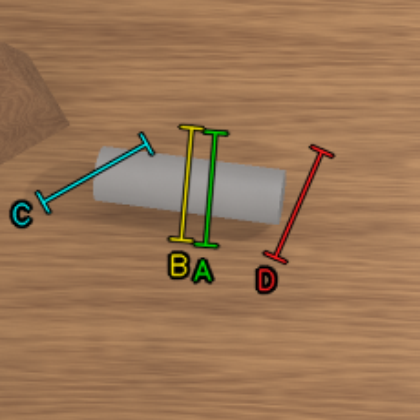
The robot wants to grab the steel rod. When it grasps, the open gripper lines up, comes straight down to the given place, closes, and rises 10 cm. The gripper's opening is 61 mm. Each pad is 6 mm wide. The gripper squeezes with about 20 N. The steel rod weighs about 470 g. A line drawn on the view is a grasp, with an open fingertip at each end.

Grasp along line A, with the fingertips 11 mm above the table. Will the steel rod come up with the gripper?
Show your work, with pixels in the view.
Open fingertips: (205, 245) and (215, 132)
Way in: clear.
The fingers overlap it by 17 mm from their tips.
Width at the pads: 28 mm
Once gripped, the pads press on it head-on.
Weight: about 470 g
Center of mass: (190, 185), 10 mm horizontally from the middle of where it's gripped
The pads can hold that.
Answer: Yes
